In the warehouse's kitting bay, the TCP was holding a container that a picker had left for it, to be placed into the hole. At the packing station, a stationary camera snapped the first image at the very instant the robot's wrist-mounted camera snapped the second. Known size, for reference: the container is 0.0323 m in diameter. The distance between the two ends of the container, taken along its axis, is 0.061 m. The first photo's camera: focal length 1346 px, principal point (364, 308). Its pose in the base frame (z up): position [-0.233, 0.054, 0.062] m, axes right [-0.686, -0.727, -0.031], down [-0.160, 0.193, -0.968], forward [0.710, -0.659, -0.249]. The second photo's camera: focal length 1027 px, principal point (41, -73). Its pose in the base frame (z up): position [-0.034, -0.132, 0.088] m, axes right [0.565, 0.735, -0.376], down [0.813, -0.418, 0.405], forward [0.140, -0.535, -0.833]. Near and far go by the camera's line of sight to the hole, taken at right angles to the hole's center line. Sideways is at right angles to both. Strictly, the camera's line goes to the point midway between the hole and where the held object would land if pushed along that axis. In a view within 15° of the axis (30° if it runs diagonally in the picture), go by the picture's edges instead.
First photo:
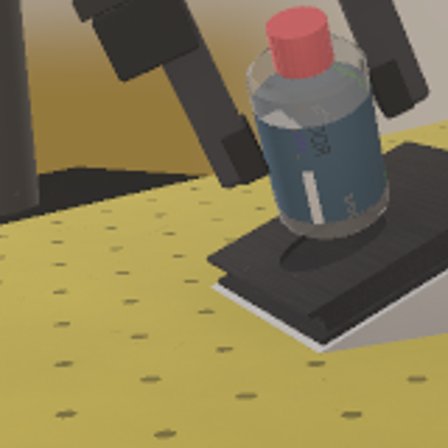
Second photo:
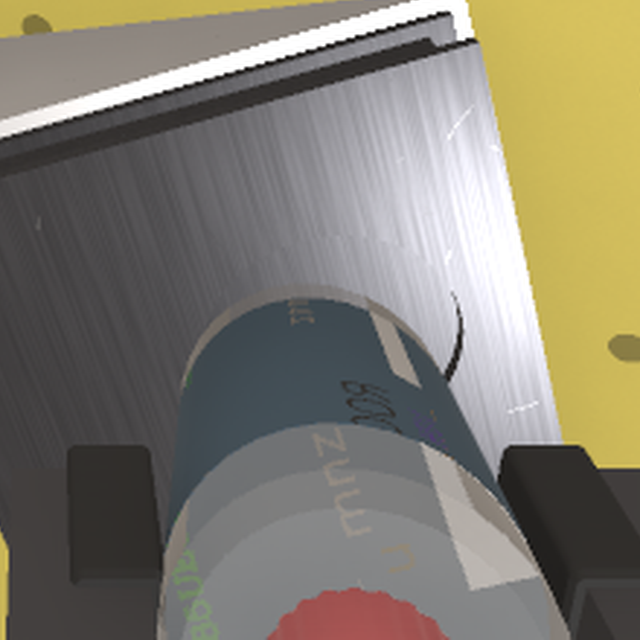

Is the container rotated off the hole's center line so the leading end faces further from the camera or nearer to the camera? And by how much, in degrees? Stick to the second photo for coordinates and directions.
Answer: further, 21°
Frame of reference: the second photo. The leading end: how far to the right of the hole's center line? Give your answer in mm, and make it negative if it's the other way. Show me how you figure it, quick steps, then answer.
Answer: Leading end at (312, 409), hole at (332, 347)
Gap along the axis ≈ 8.0 mm
Pushed straight in, it lands at (297, 362)
Its miss has a component of 38.5 px to the left
Scale that way ≈ 7.73 px/mm
Offset = 38.5 / 7.73 = 5.0 mm
=> -5.0
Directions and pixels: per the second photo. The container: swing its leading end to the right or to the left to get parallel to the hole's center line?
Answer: left
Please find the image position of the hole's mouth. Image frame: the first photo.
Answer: (332, 240)
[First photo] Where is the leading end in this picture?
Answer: (334, 207)
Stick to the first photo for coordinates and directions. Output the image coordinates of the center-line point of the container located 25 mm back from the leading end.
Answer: (319, 136)
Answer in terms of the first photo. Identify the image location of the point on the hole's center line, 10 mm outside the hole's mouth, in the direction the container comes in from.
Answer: (319, 210)
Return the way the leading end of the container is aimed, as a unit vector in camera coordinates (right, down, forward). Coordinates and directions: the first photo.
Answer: [0.15, 0.74, 0.66]
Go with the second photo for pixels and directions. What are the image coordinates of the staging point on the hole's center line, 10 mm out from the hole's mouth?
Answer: (354, 405)
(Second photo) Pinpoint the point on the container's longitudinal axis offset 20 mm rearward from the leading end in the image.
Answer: (328, 495)
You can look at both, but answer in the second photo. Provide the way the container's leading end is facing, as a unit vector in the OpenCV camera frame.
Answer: [0.18, 0.01, 0.98]
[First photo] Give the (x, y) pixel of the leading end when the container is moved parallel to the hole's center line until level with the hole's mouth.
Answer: (345, 231)
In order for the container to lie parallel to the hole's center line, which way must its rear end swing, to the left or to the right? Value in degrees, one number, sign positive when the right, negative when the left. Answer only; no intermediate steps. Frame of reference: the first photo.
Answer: -10
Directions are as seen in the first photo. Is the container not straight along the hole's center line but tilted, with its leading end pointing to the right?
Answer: no
